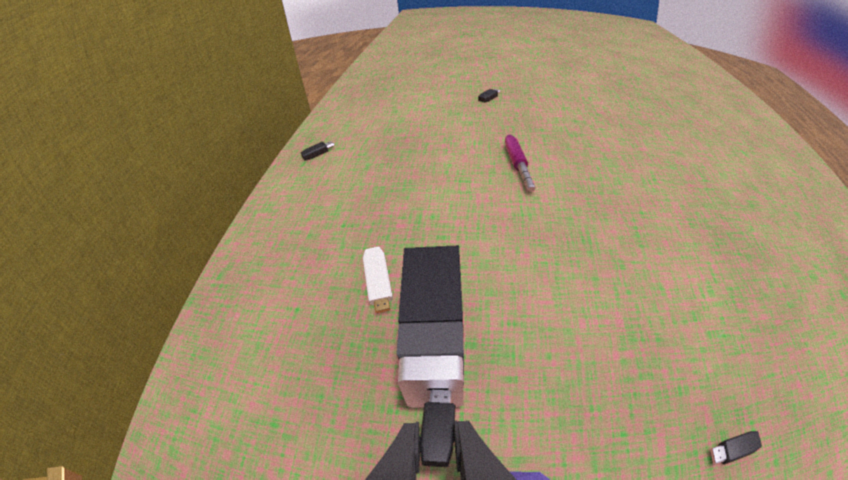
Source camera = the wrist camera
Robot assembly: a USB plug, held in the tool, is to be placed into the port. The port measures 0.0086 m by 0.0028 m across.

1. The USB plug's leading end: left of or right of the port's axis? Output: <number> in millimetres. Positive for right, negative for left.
+1
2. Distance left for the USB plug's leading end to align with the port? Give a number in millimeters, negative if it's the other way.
+1
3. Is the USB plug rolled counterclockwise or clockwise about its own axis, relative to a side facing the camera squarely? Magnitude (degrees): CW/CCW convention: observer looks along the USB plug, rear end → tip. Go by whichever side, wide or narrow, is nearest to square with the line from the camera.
Counterclockwise, 2°
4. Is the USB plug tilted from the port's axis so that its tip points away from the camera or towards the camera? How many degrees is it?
Away, 11°
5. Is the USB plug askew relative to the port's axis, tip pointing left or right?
Right
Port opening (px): (437, 389)
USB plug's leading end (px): (441, 391)
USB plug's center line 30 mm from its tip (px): (435, 462)
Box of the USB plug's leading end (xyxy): [430, 389, 452, 393]
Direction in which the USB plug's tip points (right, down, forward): [0.09, -0.58, 0.81]
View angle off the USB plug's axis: 59°
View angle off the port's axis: 69°
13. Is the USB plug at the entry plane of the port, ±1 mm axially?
Yes
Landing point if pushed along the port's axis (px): (441, 389)
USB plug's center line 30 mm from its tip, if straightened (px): (441, 466)
